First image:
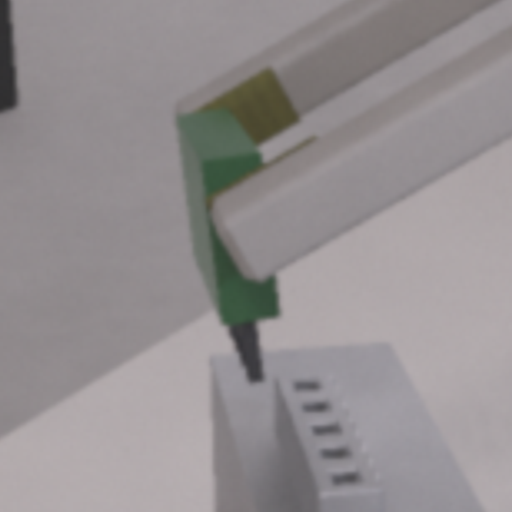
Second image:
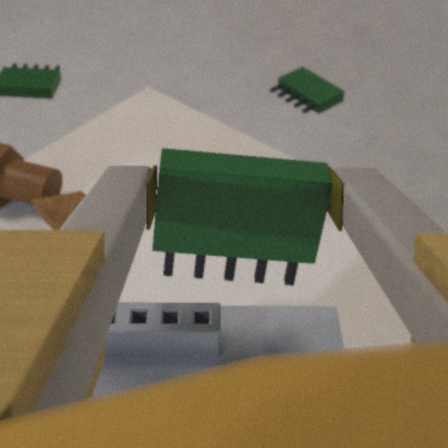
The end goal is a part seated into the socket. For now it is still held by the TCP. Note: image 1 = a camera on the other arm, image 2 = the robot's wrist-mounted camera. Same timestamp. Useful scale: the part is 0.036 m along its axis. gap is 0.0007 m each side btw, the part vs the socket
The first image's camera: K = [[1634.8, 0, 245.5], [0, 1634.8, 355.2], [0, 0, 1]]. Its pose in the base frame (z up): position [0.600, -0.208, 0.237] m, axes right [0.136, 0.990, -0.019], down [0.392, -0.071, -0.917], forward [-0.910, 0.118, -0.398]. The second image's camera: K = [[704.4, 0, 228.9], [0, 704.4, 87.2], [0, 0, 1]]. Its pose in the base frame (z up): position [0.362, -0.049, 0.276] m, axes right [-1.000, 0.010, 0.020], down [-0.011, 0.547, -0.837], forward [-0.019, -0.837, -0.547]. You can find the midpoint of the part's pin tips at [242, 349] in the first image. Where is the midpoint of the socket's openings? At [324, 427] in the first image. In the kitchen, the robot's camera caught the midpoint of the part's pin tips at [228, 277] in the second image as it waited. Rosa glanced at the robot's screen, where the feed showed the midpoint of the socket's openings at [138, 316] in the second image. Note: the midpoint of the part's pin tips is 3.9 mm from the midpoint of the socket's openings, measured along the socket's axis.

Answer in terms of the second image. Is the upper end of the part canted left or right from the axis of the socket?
right

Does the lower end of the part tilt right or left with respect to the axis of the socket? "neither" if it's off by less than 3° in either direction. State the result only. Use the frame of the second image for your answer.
left

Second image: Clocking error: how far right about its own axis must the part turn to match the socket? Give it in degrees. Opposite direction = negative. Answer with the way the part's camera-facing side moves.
0

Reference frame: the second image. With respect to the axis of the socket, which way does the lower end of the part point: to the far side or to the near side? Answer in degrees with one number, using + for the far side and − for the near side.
-5

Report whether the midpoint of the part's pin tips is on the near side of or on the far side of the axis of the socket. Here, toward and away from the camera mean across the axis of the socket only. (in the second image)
far side

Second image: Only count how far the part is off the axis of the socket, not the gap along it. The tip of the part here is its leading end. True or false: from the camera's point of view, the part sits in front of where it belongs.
False

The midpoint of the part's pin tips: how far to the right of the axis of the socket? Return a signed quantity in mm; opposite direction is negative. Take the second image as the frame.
23

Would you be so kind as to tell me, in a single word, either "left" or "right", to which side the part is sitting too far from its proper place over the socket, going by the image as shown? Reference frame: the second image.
right
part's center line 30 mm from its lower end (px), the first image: [219, 168]
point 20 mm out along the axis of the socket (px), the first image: [324, 304]
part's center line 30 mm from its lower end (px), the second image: [243, 185]
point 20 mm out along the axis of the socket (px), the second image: [134, 260]
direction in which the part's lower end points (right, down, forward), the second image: [-0.12, 0.88, 0.47]
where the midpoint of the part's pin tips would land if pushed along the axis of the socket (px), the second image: [228, 287]
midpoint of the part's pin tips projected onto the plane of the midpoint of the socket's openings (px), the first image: [242, 371]

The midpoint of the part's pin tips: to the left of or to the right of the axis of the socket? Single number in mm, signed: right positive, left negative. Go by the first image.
-13

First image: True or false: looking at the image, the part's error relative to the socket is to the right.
False
